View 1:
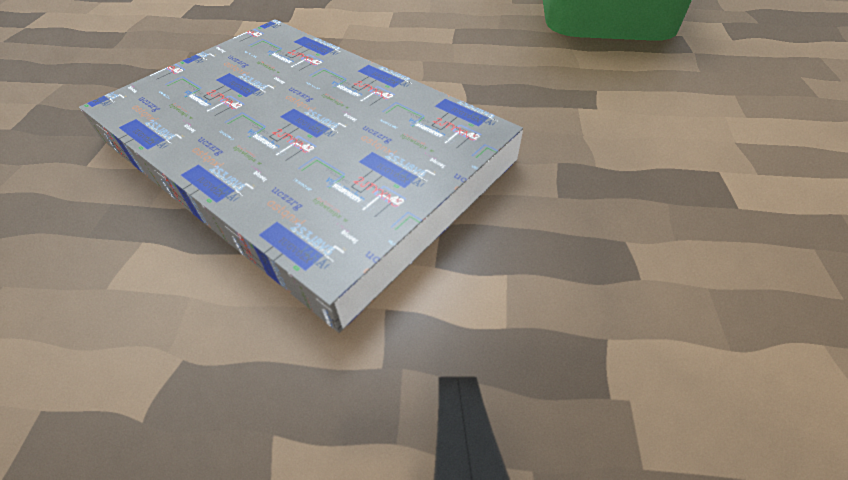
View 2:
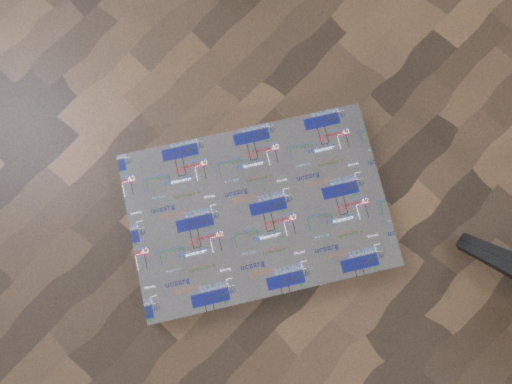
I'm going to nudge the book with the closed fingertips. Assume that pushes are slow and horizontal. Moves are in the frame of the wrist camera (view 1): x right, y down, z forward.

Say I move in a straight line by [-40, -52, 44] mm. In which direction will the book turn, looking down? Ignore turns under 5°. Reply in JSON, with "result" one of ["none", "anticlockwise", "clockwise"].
{"result": "none"}
